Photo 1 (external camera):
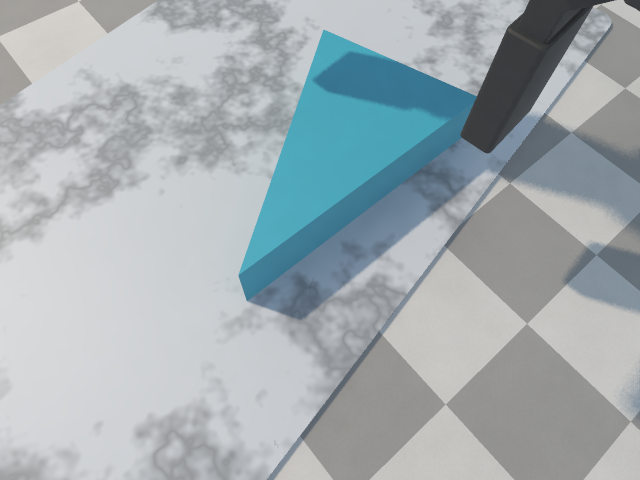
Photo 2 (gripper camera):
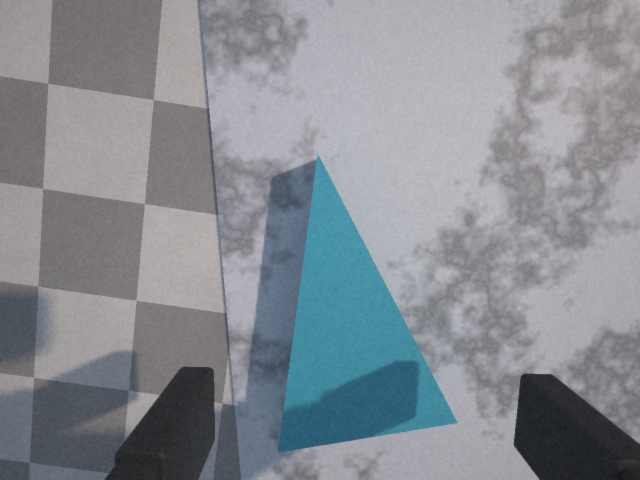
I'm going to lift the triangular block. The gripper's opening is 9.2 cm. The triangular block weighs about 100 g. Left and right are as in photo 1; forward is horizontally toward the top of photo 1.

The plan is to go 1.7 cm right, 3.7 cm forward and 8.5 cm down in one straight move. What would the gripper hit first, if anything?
The table
